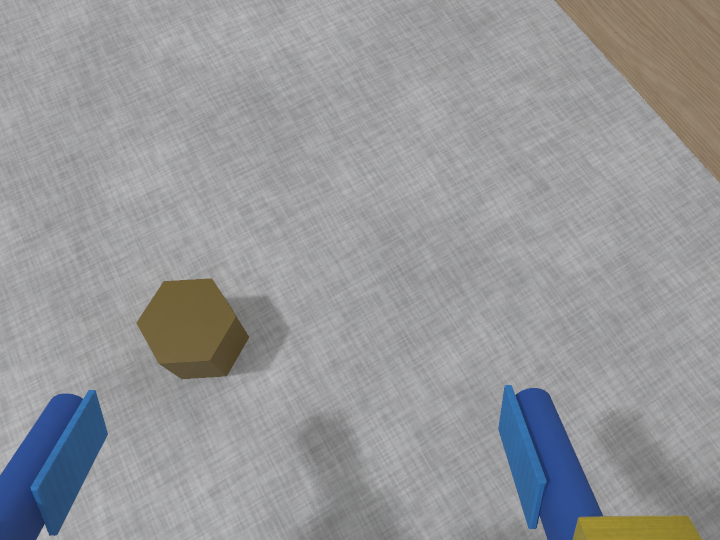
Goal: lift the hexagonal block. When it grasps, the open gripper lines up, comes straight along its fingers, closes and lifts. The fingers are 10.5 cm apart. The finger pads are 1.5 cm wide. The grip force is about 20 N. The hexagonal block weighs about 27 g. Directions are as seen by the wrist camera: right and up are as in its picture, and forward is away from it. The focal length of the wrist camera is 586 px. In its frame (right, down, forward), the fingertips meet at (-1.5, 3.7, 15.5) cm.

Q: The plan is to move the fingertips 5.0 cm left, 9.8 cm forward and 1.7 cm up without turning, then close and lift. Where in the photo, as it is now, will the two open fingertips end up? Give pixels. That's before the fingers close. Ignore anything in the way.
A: (87, 316) and (331, 313)

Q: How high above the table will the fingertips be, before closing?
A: 1.0 cm

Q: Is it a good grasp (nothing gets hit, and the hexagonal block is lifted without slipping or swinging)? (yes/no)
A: yes
